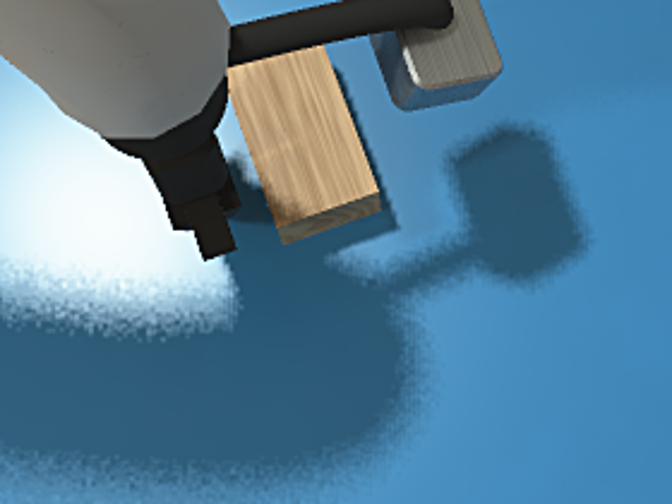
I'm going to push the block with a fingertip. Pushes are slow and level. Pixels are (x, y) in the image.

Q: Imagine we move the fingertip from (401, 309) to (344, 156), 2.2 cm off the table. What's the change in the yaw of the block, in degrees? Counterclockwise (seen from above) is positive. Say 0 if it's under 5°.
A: 14
